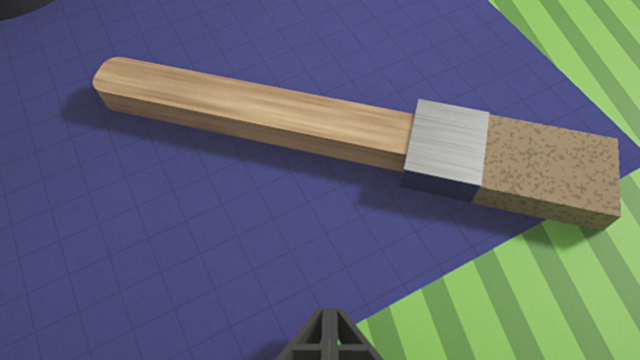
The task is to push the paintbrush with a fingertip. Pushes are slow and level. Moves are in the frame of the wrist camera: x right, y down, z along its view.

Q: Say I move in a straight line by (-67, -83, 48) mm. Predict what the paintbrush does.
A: It slides, and turns clockwise by about 10° (seen from above).

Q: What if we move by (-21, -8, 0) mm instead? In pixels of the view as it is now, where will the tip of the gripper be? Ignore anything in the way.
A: (260, 295)

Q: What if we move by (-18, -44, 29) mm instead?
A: (277, 176)

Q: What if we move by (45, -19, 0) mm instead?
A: (479, 259)

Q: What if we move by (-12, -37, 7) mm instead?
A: (292, 198)
